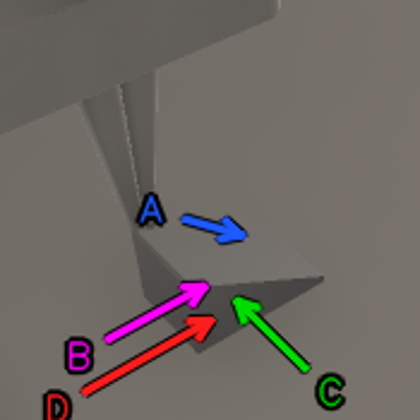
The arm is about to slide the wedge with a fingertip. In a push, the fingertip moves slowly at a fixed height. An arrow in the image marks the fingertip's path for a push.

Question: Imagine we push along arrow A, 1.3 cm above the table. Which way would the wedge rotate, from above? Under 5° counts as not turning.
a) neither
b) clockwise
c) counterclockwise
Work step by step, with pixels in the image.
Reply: The push goes from [184, 219] to [241, 235].
In the image, it goes mostly right.
The center of mass is at [214, 277].
The push's line passes above the center of mass.
Pushing right, above the center of mass, turns it clockwise.
Answer: b
